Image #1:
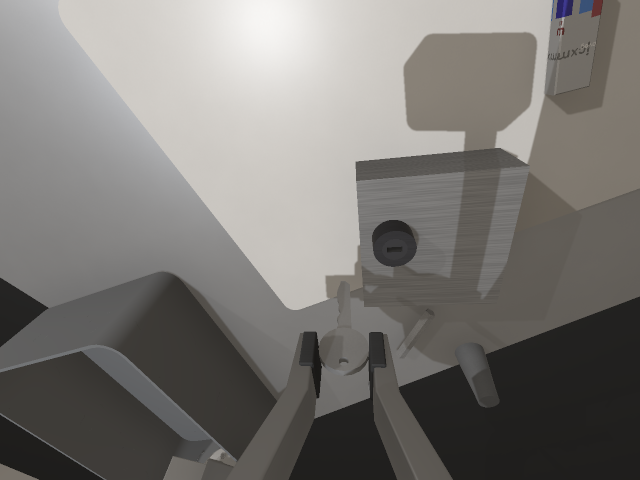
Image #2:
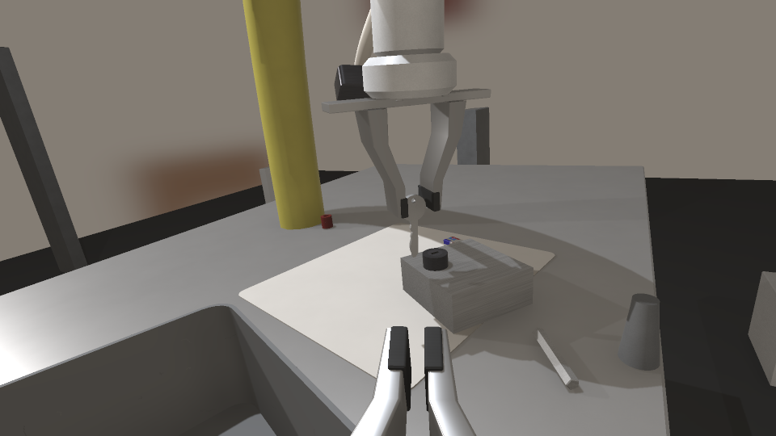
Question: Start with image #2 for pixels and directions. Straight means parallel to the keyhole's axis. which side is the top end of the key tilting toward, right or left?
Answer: right
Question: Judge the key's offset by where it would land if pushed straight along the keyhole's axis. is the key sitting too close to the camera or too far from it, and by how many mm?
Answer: too close to the camera, 26 mm
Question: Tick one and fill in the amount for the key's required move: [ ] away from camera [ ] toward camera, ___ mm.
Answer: Away from camera, 26 mm
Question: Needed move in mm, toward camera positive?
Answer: -26 mm
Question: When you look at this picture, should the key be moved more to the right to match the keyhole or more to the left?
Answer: right
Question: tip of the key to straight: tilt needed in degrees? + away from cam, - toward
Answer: -3°
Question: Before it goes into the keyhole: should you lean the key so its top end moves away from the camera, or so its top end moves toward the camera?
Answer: away
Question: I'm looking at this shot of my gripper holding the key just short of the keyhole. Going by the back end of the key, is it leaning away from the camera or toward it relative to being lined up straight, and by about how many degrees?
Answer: Toward the camera, 3°
